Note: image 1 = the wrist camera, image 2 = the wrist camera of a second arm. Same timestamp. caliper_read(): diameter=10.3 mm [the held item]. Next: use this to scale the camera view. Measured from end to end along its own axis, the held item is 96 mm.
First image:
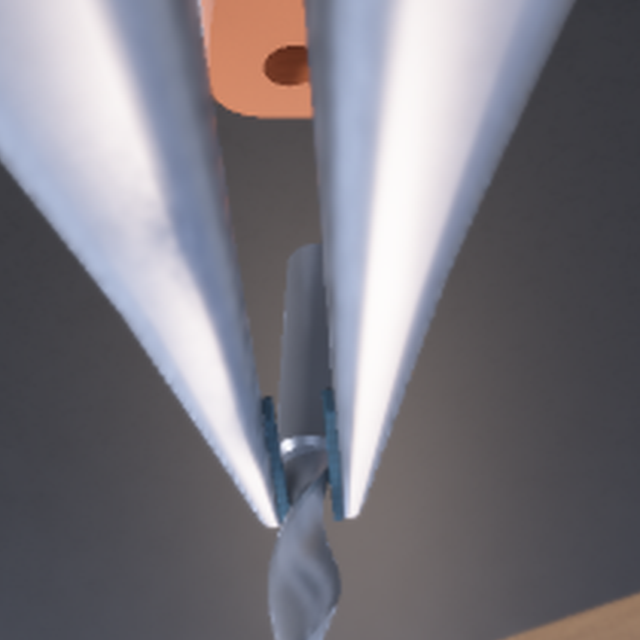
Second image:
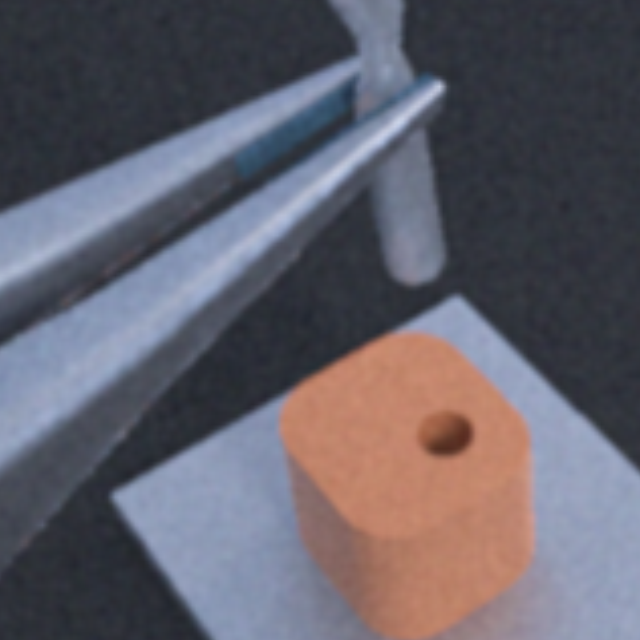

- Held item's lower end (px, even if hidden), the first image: (318, 261)
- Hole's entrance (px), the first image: (292, 66)
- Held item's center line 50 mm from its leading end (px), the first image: (308, 499)
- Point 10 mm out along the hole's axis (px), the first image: (297, 101)
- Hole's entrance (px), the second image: (445, 433)
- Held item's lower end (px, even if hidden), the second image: (415, 261)
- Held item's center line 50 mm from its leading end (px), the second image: (382, 90)
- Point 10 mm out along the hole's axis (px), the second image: (442, 401)
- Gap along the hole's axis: 52 mm
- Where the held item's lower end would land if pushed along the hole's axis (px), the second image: (433, 445)
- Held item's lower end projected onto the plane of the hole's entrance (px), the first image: (290, 53)

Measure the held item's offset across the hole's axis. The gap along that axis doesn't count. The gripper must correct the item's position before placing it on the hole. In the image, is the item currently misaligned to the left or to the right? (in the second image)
To the left

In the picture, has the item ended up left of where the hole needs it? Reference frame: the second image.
Yes

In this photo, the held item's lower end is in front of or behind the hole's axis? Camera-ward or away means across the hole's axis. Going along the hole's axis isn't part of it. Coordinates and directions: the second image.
In front

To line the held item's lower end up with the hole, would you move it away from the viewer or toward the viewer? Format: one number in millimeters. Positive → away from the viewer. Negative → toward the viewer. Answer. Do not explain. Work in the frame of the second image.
2

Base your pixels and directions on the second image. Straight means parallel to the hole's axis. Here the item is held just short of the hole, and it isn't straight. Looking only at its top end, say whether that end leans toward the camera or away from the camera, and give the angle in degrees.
Toward the camera, 12°

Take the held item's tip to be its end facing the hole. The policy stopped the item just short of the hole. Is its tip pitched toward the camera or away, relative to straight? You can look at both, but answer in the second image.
Its tip is pitched away from the camera.

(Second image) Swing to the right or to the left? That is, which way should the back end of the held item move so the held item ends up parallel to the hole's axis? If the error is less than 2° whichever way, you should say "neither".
Right

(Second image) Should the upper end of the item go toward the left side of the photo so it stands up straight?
No

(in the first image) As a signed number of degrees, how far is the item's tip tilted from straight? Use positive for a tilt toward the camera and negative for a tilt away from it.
-10°

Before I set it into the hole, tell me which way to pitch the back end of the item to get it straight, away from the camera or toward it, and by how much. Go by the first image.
Away from the camera by 10°
